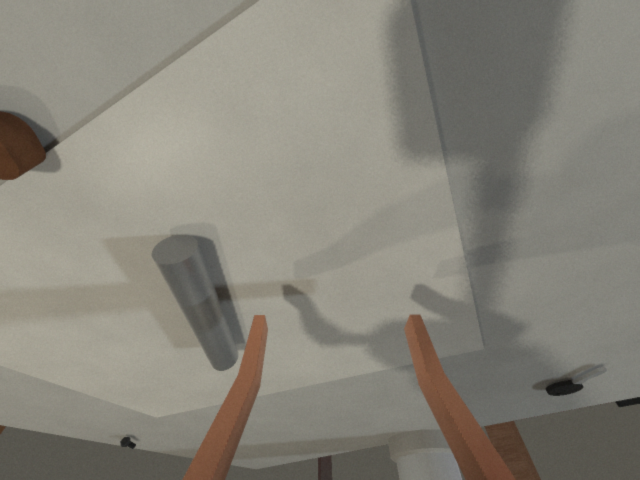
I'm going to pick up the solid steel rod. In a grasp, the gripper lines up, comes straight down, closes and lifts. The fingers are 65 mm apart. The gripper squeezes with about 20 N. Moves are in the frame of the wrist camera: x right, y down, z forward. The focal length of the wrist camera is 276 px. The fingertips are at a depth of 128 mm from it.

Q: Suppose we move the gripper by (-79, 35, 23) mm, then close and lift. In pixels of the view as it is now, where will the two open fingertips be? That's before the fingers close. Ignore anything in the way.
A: (130, 374) and (249, 373)

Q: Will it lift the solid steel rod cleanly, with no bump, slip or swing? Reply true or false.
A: false

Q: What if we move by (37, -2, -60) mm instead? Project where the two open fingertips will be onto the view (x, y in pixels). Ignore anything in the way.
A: (370, 386) and (630, 384)

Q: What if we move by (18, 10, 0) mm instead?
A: (306, 344) and (446, 343)

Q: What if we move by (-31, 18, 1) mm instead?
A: (200, 361) and (340, 360)

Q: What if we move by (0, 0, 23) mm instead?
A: (274, 310) and (393, 309)
